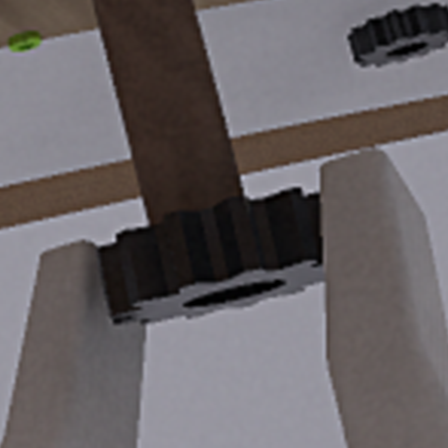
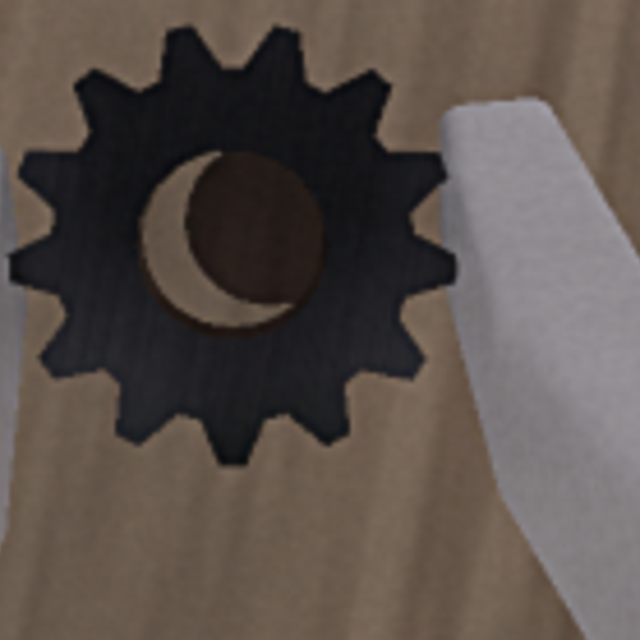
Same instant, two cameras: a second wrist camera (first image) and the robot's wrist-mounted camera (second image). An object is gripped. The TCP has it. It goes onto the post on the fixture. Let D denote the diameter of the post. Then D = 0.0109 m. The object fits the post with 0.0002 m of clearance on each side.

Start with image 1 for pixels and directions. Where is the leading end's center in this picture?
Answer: (219, 226)
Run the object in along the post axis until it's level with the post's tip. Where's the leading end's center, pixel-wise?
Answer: (216, 216)
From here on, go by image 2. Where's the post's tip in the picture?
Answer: (270, 221)
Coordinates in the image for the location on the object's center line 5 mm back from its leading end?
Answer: (232, 243)
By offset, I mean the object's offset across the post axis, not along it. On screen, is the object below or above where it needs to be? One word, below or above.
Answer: below
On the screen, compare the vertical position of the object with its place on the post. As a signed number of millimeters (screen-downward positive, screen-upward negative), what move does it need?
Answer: -1.1 mm
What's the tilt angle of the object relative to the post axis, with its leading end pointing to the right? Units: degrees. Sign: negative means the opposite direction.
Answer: 0
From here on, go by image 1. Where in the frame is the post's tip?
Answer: (199, 222)
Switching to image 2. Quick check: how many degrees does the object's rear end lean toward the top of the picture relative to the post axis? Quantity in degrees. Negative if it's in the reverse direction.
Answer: -4
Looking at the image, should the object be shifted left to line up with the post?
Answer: No
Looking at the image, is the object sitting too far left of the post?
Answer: Yes
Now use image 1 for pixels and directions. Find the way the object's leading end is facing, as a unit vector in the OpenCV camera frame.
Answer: [-0.20, -0.97, 0.15]
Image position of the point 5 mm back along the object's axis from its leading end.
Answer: (229, 272)
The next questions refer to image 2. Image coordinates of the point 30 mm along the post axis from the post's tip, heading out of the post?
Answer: (283, 207)
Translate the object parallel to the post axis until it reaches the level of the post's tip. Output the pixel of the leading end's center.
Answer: (233, 238)
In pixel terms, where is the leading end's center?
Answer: (233, 238)
